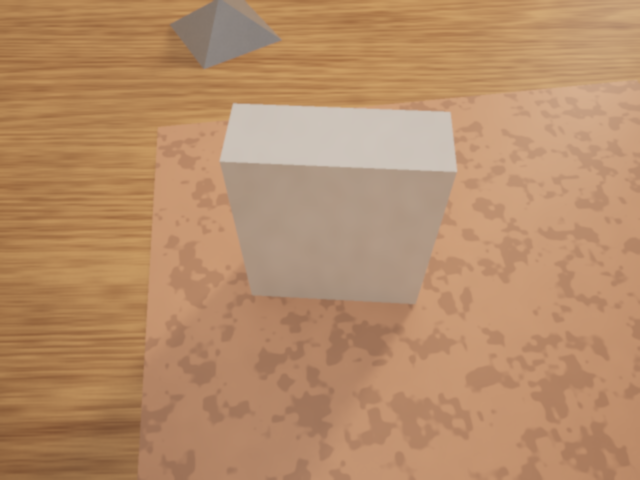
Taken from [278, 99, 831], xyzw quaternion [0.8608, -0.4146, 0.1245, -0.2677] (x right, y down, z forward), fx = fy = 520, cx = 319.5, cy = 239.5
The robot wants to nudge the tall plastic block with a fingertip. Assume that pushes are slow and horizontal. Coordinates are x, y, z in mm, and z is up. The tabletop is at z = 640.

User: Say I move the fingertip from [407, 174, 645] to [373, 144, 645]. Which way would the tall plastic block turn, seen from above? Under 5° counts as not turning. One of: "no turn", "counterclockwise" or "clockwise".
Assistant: clockwise
